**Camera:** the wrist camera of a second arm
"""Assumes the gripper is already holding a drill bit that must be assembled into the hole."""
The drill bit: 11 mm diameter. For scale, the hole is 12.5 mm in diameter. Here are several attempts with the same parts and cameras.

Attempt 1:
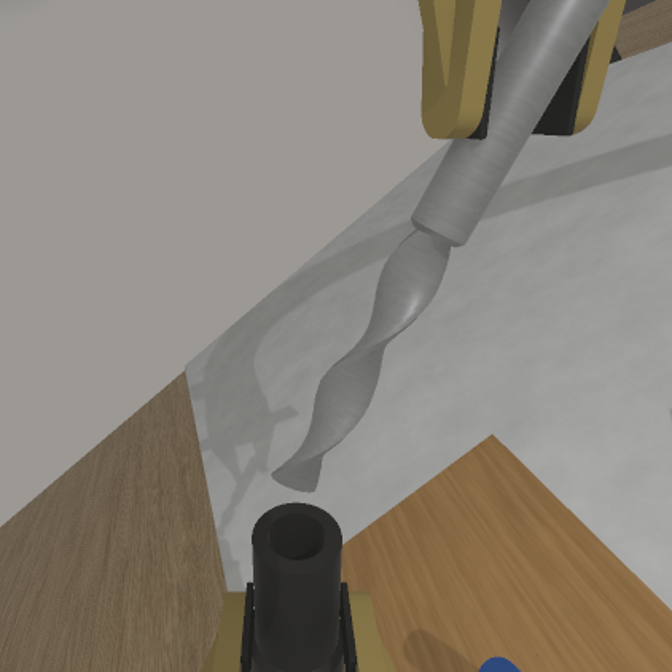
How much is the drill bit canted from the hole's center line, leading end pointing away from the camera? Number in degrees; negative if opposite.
-3
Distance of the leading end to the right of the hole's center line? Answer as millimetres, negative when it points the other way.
-0.7
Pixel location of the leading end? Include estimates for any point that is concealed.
[293, 482]
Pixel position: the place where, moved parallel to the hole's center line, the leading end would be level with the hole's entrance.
[293, 515]
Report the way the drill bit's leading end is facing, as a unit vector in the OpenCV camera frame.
[-0.43, 0.86, 0.28]

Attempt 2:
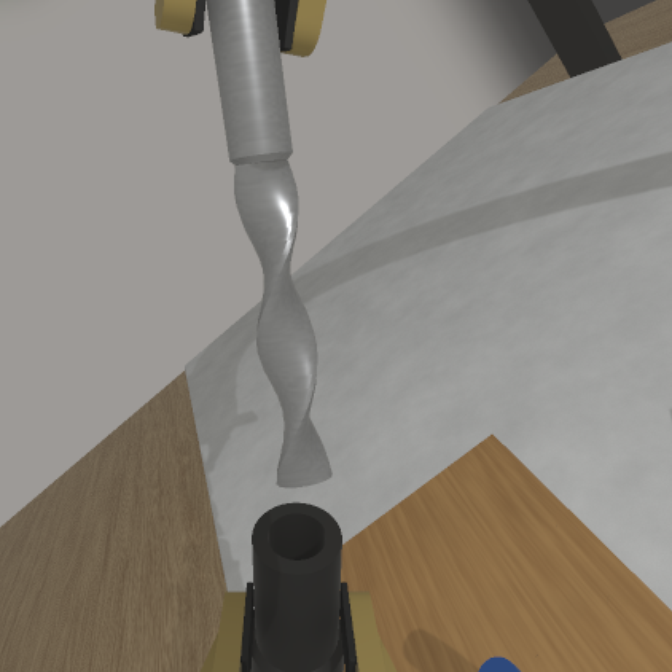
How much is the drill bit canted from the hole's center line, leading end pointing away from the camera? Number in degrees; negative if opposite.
-9
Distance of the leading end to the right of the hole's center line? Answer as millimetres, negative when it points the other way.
1.5
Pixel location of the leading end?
[304, 479]
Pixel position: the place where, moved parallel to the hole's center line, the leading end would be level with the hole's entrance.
[304, 550]
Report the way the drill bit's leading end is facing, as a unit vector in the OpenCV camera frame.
[0.13, 0.97, 0.18]

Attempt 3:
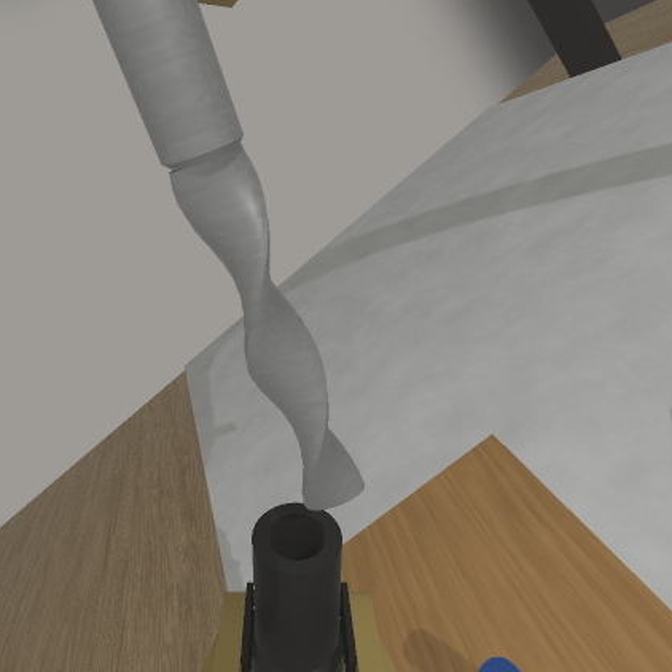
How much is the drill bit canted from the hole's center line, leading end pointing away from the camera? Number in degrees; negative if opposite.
6
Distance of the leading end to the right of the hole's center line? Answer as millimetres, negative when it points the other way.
7.1
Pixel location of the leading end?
[334, 495]
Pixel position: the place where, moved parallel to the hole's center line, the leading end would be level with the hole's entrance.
[331, 593]
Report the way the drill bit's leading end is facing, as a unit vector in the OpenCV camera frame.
[0.31, 0.87, 0.39]
